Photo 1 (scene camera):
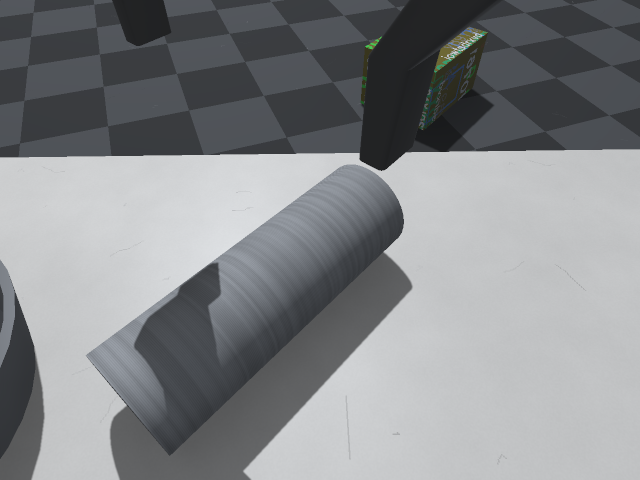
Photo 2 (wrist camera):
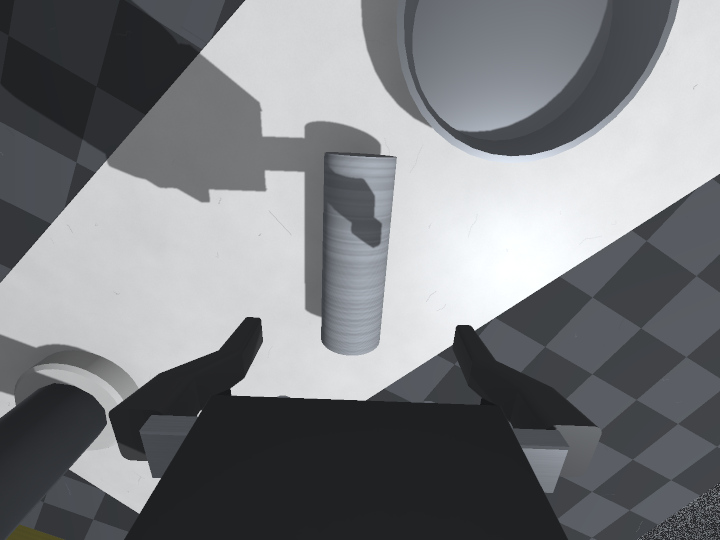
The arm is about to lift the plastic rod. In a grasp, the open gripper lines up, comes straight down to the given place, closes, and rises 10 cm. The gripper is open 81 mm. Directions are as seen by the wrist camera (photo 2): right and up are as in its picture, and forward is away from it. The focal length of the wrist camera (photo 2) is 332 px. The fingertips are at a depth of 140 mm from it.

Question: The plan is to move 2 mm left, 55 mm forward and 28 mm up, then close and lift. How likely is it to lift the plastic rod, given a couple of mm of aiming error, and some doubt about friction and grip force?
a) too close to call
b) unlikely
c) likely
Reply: b

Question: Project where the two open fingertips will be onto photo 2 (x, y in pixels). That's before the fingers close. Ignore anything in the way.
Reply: [285, 265] and [423, 270]
